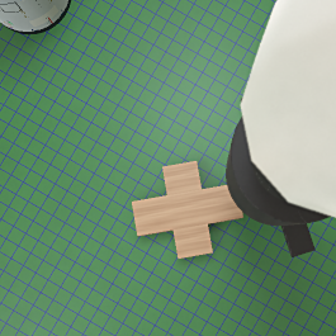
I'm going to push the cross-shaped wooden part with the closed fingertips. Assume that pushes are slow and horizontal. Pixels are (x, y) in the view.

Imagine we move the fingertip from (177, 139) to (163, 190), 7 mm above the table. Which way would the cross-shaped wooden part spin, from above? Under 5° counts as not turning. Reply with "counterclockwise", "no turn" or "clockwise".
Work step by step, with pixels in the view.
In the view, it goes mostly down.
The center of mass is at (187, 210).
The push's line passes left of the center of mass.
Pushing down, left of the center of mass, turns it counterclockwise.
Answer: counterclockwise
